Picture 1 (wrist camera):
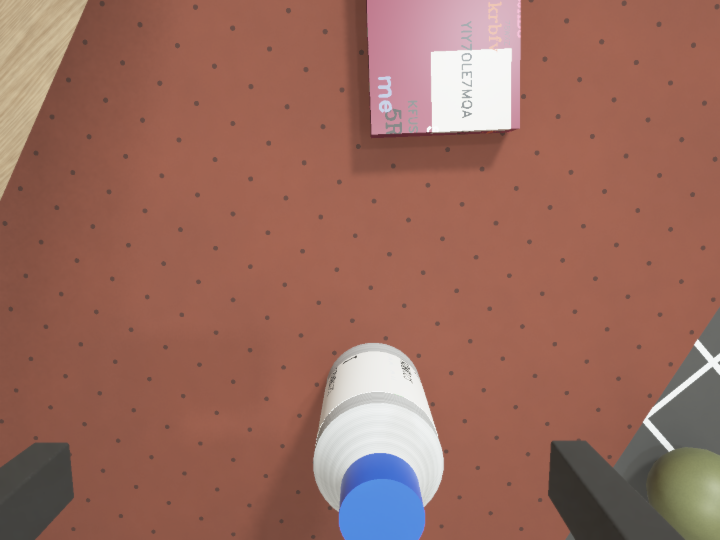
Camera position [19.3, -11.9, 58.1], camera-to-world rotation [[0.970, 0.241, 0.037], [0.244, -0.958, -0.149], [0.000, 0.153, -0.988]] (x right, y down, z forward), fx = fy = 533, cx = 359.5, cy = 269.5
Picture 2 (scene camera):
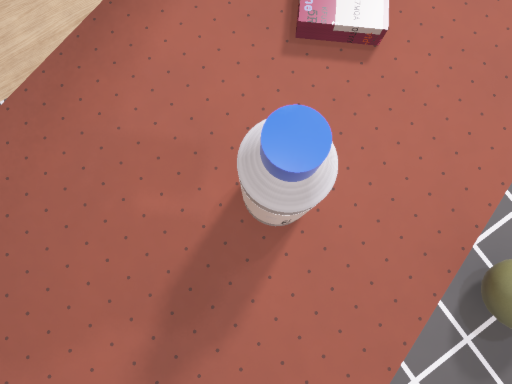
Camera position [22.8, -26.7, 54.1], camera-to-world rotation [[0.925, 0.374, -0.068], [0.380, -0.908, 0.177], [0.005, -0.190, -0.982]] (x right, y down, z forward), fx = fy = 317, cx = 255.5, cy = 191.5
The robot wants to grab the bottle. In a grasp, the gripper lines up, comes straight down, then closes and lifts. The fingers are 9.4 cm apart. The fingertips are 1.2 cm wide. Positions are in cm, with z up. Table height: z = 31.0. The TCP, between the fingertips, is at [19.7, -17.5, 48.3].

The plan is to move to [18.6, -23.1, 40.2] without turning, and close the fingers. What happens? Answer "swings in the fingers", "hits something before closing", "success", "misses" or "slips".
hits something before closing
